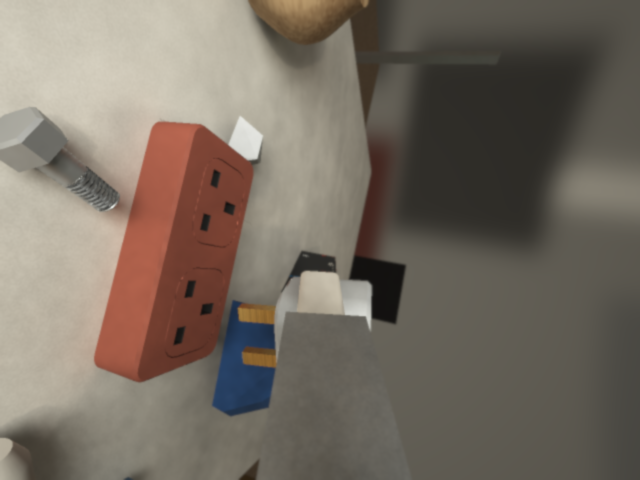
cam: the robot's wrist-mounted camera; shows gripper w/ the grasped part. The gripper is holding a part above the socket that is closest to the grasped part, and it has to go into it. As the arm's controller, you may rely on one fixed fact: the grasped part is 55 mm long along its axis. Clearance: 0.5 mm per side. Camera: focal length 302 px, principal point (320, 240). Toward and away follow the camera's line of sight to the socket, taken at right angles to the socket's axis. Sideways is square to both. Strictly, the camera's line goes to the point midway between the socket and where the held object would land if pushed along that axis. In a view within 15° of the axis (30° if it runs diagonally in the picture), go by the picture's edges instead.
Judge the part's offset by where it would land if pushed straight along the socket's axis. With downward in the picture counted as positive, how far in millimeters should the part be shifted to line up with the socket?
+1 mm

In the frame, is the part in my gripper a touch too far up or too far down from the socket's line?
up

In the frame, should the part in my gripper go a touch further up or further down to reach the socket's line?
down

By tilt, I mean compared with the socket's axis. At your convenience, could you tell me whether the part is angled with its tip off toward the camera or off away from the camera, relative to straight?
Toward

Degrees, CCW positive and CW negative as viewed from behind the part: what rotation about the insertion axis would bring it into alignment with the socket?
-24°

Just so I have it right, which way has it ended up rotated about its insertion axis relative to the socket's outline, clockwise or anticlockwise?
Anticlockwise

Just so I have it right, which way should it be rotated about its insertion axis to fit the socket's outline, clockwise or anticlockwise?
Clockwise

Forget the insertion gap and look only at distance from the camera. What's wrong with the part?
Too close to the camera.

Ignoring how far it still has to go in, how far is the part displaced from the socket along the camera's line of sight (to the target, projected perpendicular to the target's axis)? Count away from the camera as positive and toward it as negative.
-2 mm

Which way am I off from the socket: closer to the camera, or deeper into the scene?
Closer to the camera.

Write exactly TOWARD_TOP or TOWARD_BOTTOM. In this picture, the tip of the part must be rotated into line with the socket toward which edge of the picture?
TOWARD_TOP

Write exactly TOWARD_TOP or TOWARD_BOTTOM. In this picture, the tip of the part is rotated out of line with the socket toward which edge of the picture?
TOWARD_BOTTOM

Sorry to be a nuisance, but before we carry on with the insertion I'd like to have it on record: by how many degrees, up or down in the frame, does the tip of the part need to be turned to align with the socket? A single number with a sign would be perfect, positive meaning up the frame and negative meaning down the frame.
+9°
